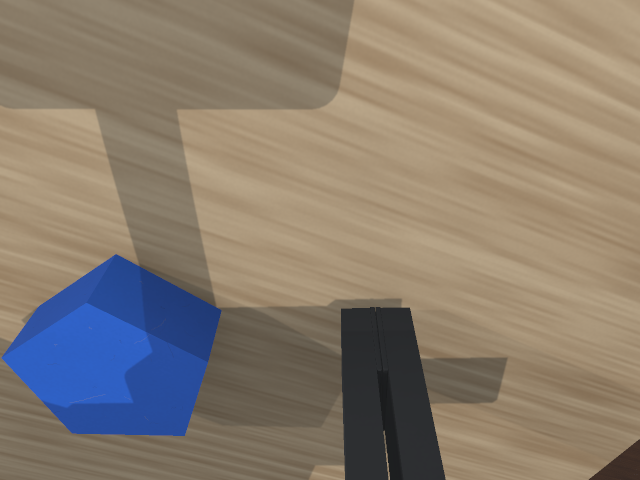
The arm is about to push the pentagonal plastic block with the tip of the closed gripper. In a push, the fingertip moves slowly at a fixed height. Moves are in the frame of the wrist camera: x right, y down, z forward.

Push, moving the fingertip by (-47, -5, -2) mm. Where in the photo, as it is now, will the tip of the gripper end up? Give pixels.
(190, 321)

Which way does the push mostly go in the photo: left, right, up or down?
left

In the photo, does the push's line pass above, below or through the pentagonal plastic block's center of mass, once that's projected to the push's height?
Above it

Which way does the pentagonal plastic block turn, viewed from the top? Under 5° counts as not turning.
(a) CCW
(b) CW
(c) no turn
a

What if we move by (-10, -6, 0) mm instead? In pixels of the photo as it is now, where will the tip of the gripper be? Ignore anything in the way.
(336, 312)

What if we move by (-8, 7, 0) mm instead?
(344, 364)

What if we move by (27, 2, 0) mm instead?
(477, 343)
